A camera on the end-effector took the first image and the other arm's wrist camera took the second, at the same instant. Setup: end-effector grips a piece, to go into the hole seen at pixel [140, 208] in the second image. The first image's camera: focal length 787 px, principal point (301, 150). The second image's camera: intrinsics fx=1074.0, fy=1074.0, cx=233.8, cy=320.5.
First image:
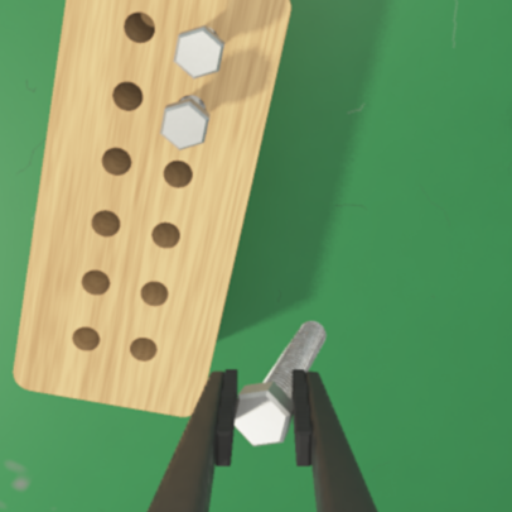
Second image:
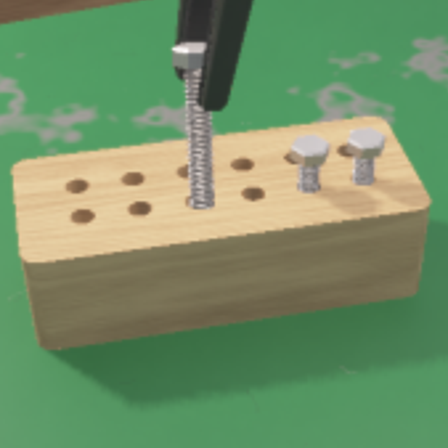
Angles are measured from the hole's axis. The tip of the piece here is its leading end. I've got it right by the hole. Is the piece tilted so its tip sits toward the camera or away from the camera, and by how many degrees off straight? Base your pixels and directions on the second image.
Tip toward the camera, 18°
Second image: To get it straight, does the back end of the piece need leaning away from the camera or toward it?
Toward the camera
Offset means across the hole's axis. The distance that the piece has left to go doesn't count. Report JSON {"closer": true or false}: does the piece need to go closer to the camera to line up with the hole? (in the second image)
{"closer": false}
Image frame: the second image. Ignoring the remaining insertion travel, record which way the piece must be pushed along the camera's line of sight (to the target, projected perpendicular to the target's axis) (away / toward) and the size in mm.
Away, 33.6 mm
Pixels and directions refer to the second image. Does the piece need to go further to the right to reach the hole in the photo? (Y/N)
N
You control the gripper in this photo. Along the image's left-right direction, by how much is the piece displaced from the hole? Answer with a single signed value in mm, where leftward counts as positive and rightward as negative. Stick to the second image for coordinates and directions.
-15.4 mm
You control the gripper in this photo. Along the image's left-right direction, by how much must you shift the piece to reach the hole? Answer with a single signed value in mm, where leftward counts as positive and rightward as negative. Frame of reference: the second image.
+15.4 mm
